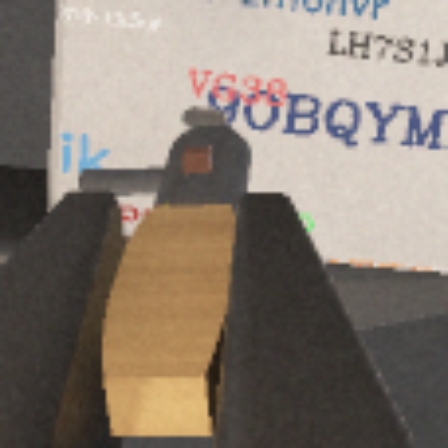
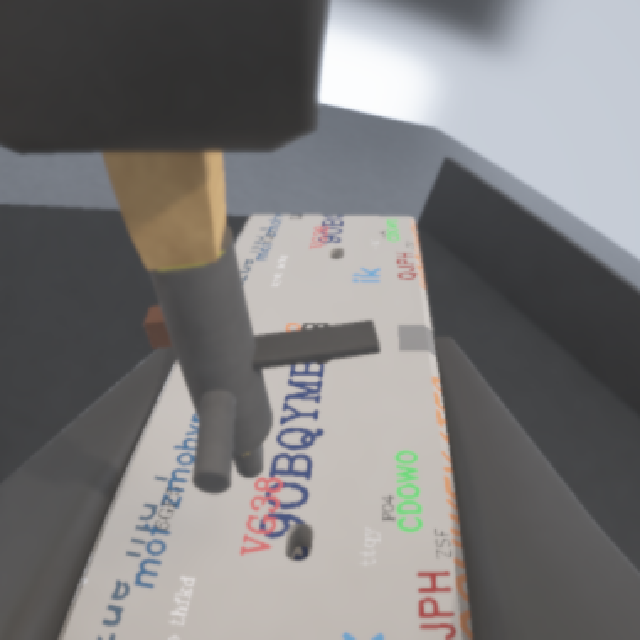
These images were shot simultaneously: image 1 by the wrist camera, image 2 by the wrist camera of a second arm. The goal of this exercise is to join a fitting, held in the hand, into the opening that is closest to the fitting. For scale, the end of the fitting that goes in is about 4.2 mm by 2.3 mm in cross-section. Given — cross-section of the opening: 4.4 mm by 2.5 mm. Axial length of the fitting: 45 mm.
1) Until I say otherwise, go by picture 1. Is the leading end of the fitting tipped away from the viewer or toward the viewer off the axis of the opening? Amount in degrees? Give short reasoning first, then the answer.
If it were straight, the fitting would be seen about 26° from end-on
It's seen about 21° from end-on
Its rear end leans 26 - 21 = 5° toward the viewer, so its leading end points away from the viewer
Final answer: 5 degrees away

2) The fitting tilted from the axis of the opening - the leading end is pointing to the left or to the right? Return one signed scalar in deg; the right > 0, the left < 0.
+1

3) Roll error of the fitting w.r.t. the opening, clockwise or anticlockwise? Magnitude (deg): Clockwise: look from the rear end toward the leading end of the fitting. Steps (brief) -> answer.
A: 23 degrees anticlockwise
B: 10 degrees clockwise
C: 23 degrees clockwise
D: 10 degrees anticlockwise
Across its leading end, its midline runs from (191, 137) to (237, 135)
Matched to the opening, that would run from (191, 133) to (237, 138)
So it's rolled about 10° anticlockwise
Final answer: D

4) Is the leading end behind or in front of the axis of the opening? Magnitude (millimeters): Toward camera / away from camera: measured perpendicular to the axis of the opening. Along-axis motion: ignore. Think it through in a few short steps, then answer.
Picture 1: leading end at (214, 136), opening at (205, 120)
Picture 2: leading end at (250, 460), opening at (298, 540)
Let g be the gap along the axis, d the offset away from picture 1's camera, and s the offset to the right in picture 1
s ≈ 1.2 mm
In picture 1 it looks 1.3 mm out along the axis: 0.43 g + 0.9 d - 0.01 s = 1.3
In picture 2 it looks 7.3 mm out along the axis: 0.53 g - 0.26 d + 0.81 s = 7.3
Solving: g = 10.3 mm, d = -3.4 mm
Final answer: 3.4 mm in front

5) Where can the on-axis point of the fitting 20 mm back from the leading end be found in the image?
(194, 229)

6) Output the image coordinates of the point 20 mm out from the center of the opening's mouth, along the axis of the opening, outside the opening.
(186, 217)

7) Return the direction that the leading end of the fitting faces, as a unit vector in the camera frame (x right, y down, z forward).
[-0.01, -0.21, 0.98]

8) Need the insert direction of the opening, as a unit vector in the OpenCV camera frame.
[-0.01, -0.29, 0.96]

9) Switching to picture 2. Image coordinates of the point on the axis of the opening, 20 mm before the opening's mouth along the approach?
(276, 390)

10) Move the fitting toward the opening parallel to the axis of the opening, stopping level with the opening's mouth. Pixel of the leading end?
(265, 526)

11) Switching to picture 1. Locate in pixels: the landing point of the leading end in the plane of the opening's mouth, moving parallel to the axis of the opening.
(222, 91)
